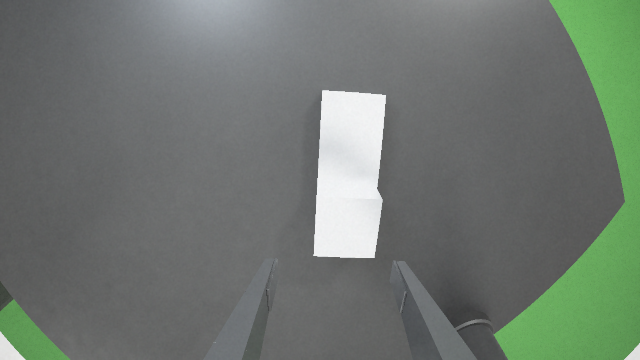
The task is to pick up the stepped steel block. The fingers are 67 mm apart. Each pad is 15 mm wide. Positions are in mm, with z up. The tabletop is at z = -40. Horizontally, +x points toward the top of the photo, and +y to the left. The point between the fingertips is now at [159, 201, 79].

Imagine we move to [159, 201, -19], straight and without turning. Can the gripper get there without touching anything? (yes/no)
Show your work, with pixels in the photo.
Path of the gripper's tip: [335, 270] to [331, 207]
Height above the table: 119 mm to 21 mm
After 76 mm, a finger hits the stepped steel block at [374, 210].
Answer: no
